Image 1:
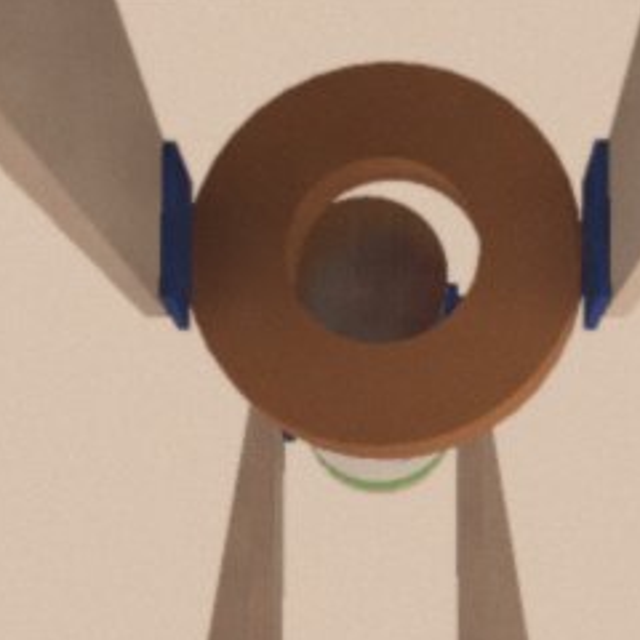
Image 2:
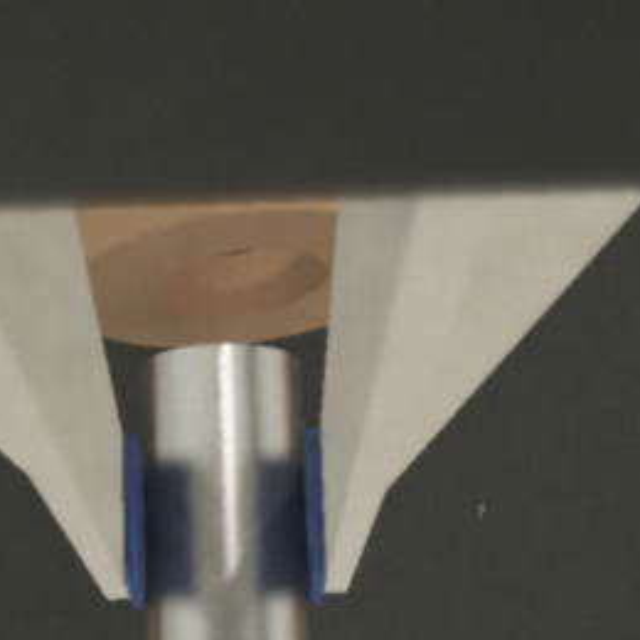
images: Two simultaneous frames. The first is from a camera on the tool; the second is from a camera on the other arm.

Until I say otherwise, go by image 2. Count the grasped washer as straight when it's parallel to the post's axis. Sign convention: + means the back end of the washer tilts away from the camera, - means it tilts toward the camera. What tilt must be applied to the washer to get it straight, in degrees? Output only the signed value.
-4
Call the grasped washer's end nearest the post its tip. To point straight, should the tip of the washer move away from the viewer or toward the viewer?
away
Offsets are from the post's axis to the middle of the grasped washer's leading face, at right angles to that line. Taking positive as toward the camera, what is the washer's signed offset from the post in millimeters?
+1 mm
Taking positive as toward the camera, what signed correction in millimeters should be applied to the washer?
-1 mm
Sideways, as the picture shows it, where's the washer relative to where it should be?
Too far right
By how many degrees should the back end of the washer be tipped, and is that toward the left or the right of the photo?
6°, toward the right.
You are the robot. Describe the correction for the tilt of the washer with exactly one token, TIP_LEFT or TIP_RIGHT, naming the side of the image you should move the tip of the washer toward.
TIP_LEFT
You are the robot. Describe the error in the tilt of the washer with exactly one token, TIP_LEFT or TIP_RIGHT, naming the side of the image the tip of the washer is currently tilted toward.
TIP_RIGHT
